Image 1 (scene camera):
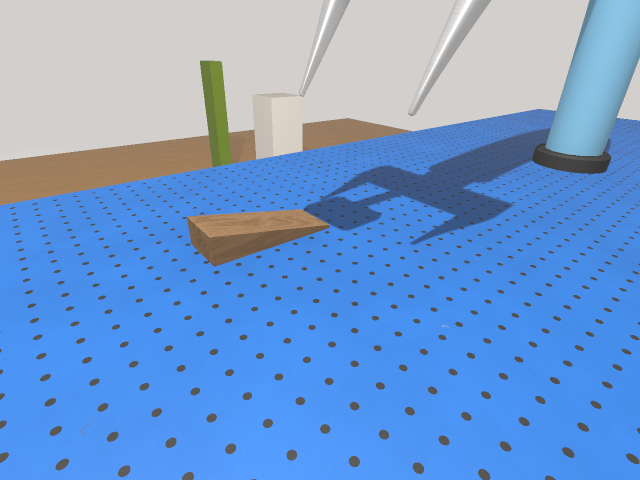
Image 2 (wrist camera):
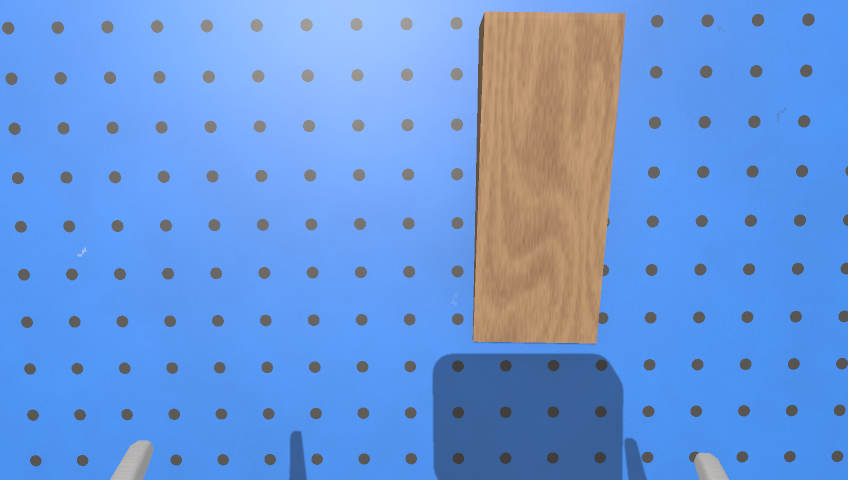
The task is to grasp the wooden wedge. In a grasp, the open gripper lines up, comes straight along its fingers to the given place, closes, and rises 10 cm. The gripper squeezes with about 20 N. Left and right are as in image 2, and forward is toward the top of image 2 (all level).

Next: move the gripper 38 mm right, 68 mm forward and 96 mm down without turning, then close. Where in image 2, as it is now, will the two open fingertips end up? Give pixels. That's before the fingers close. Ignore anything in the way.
(378, 129) and (706, 135)

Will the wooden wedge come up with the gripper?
Yes
